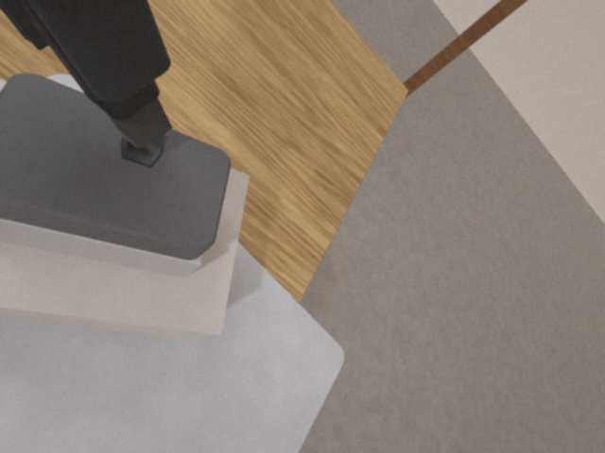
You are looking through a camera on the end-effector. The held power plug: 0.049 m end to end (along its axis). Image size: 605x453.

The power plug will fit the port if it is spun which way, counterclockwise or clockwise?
counterclockwise

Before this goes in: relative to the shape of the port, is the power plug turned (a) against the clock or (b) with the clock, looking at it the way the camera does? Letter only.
b

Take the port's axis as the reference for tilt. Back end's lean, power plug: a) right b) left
b

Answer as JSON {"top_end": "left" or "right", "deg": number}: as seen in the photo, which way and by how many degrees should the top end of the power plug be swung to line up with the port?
{"top_end": "right", "deg": 29}

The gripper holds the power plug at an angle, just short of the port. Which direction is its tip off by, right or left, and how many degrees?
Right, 29 degrees
